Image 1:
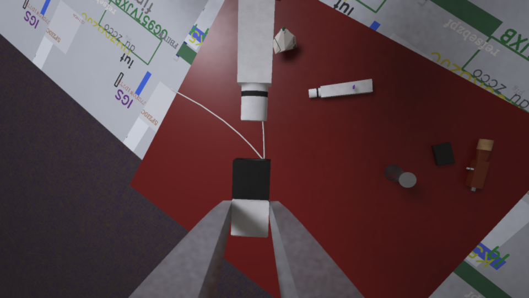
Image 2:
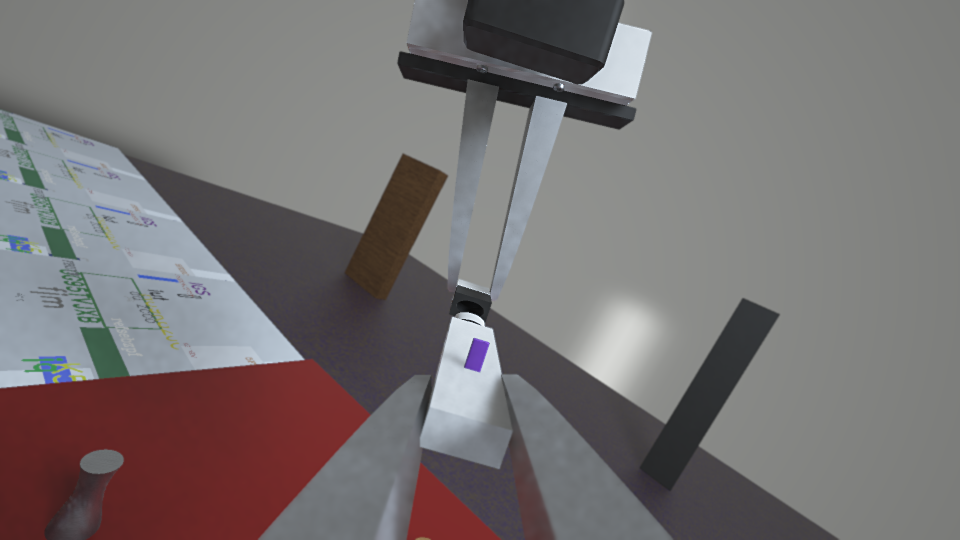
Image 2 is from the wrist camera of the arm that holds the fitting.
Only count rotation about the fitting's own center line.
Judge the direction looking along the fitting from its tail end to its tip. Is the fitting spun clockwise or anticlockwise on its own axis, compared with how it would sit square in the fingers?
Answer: clockwise
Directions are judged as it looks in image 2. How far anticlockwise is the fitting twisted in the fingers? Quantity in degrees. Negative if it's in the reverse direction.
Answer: -17
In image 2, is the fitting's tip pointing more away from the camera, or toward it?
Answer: away
